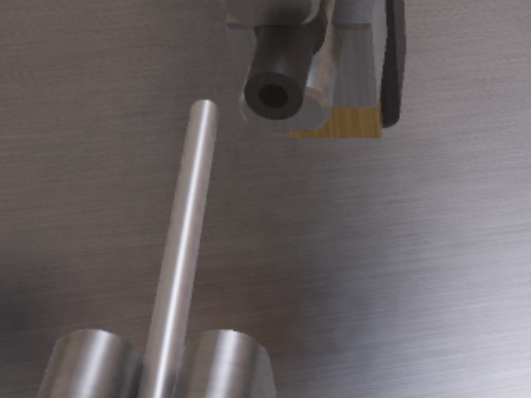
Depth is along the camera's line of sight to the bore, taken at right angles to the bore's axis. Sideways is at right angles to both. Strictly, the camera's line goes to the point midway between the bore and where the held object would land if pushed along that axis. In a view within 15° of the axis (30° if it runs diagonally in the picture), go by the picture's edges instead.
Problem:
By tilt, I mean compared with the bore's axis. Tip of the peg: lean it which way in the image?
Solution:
Right
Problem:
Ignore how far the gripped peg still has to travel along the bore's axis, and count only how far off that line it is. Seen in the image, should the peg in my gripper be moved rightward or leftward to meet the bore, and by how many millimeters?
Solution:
Rightward, 9.6 mm
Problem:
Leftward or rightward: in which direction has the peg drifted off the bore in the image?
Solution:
Leftward
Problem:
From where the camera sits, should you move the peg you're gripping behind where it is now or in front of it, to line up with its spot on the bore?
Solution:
Behind
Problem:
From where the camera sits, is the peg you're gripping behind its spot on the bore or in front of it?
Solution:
In front
